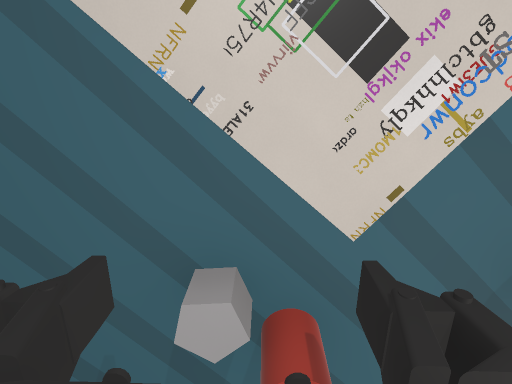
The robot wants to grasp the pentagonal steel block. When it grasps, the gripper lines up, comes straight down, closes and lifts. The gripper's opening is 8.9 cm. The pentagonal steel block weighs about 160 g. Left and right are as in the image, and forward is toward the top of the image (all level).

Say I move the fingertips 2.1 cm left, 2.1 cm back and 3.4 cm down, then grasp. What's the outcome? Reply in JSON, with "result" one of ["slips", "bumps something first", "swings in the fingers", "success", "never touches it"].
{"result": "success"}

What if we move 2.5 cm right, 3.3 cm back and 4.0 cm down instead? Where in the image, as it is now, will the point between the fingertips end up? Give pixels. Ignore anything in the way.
(290, 294)

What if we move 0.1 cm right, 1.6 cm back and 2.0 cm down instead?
(241, 288)

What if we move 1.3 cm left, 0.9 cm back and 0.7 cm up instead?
(196, 316)
